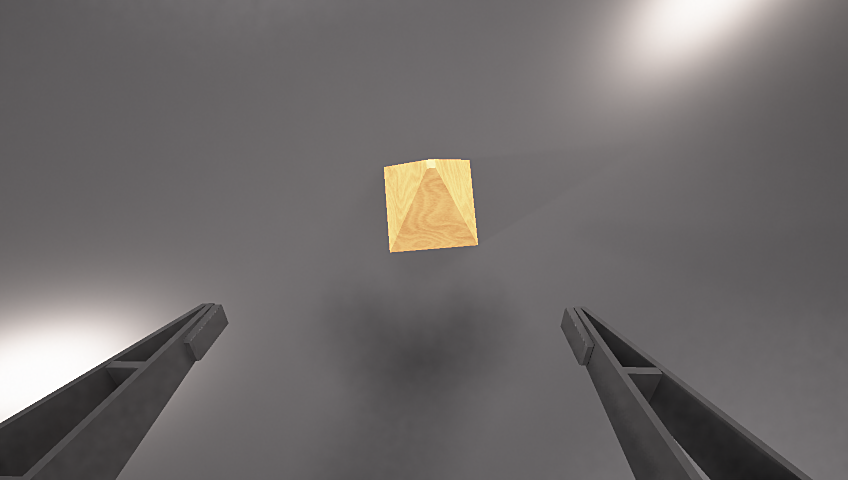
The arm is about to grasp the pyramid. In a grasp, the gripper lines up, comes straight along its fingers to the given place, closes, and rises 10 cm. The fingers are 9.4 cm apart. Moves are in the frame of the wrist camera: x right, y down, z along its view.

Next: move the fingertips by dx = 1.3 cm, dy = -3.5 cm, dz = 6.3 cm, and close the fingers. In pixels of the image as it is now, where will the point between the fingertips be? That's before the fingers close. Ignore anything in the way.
[433, 209]

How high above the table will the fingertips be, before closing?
3.1 cm

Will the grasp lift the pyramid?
Yes.

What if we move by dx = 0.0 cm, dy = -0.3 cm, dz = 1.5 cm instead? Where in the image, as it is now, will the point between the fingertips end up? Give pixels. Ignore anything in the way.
[397, 294]

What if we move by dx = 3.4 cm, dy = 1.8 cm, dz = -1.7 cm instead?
[534, 411]

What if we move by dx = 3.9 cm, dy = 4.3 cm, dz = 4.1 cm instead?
[500, 399]

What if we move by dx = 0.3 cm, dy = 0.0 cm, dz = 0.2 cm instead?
[403, 312]
